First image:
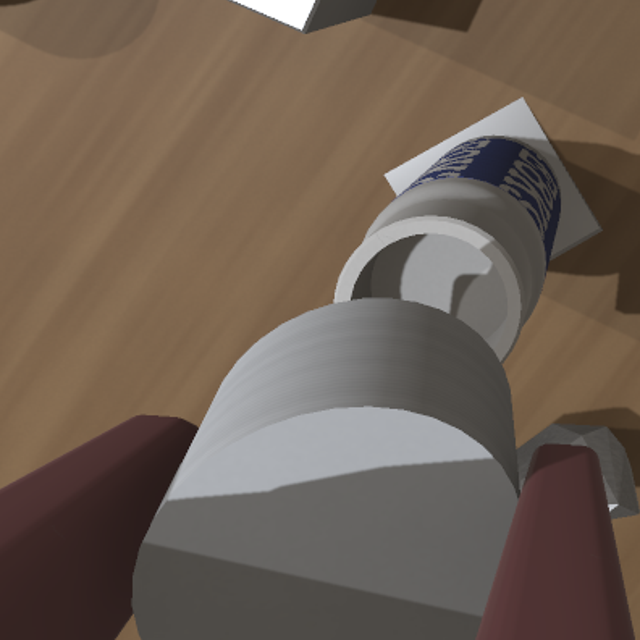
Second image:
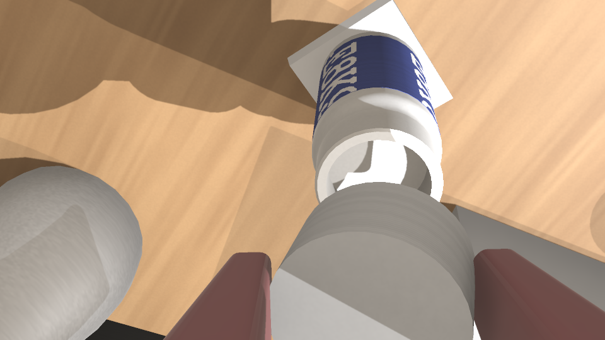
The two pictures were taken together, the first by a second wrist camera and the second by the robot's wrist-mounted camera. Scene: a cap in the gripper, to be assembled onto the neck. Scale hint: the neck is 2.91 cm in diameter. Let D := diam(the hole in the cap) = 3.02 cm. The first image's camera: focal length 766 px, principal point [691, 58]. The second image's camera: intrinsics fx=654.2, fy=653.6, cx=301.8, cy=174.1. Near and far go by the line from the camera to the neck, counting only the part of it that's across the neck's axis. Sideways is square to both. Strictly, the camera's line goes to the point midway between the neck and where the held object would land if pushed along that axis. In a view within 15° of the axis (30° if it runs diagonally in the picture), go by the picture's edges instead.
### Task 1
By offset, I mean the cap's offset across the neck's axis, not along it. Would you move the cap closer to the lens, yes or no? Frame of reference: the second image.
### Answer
No
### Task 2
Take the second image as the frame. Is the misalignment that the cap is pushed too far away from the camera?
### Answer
No
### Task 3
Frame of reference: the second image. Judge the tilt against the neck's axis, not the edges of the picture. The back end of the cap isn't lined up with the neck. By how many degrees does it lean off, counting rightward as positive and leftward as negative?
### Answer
-10°
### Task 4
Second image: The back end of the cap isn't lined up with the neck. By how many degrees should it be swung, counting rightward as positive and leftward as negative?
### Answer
+10°
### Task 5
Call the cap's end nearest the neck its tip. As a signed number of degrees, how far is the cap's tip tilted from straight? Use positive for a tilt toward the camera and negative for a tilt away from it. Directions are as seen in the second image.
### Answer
-8°
